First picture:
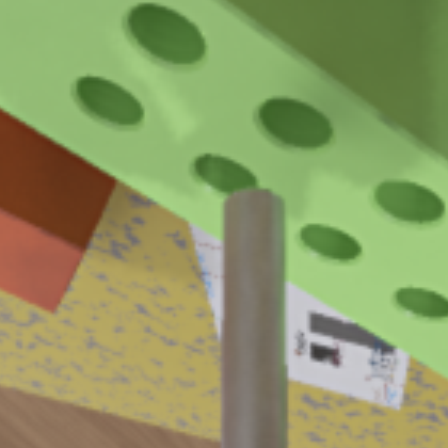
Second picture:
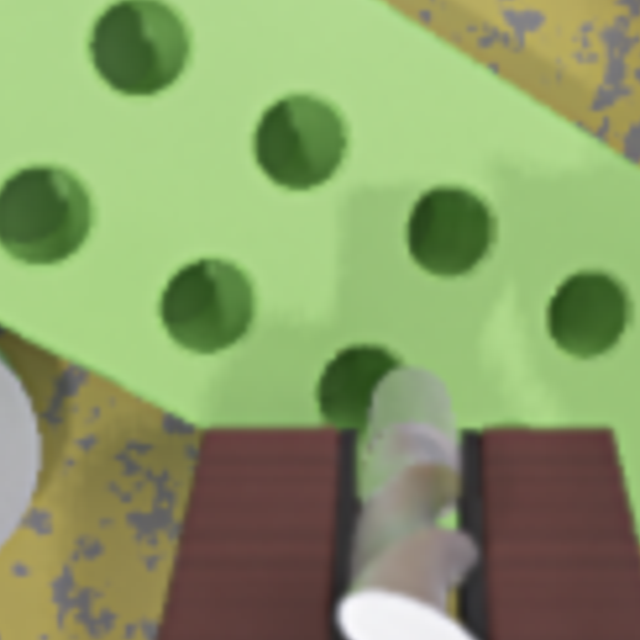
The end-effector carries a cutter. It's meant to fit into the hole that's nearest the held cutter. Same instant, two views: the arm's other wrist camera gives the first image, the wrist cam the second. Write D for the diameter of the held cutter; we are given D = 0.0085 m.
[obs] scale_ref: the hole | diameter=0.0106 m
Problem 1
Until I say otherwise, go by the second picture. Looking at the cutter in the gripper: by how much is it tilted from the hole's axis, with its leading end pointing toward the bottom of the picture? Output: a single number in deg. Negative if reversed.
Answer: 4.3
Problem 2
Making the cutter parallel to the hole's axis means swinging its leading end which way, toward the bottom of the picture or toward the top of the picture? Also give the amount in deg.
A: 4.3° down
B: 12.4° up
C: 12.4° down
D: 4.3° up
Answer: D
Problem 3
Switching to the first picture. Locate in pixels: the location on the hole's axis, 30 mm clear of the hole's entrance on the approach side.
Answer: (221, 315)
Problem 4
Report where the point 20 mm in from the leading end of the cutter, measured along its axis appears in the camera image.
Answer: (254, 339)
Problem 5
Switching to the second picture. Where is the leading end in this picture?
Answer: (411, 404)
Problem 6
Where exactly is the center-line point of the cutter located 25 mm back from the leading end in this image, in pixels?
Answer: (411, 445)
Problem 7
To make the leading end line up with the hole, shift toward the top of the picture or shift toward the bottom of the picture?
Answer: down
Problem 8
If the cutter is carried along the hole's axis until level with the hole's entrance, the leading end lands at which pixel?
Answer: (377, 382)
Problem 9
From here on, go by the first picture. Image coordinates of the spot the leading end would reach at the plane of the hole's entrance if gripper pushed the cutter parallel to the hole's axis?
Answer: (281, 128)
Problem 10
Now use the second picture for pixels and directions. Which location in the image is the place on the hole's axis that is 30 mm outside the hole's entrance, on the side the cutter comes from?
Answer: (454, 455)
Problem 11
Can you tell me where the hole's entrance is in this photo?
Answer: (363, 391)
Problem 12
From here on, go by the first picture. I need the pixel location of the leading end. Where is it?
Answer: (254, 199)
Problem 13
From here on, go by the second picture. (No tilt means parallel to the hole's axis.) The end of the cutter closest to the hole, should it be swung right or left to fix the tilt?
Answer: It should be swung left.
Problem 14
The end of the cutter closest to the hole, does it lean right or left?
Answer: It leans right.
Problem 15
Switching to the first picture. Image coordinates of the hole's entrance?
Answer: (294, 127)
